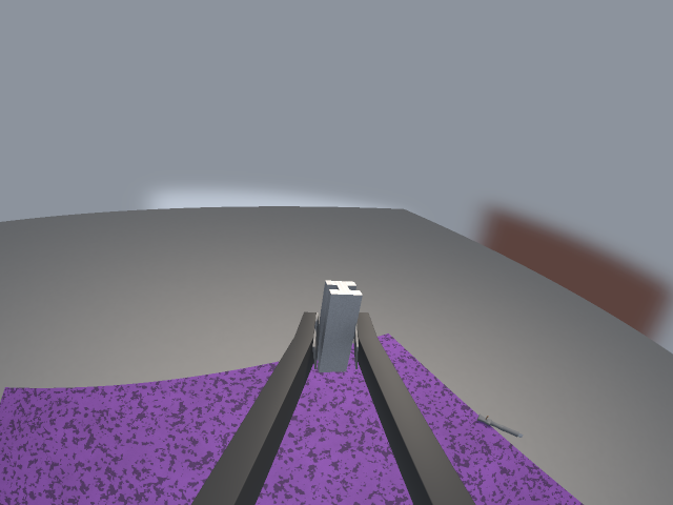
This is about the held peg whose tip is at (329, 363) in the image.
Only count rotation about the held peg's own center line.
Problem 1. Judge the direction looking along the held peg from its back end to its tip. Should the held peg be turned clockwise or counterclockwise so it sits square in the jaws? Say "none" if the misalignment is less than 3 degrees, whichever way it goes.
Clockwise
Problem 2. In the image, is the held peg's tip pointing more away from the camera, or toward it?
Away
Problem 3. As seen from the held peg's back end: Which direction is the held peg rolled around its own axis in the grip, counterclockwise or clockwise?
Counterclockwise
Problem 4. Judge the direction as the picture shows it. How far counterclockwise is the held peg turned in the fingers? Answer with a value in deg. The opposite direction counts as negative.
13
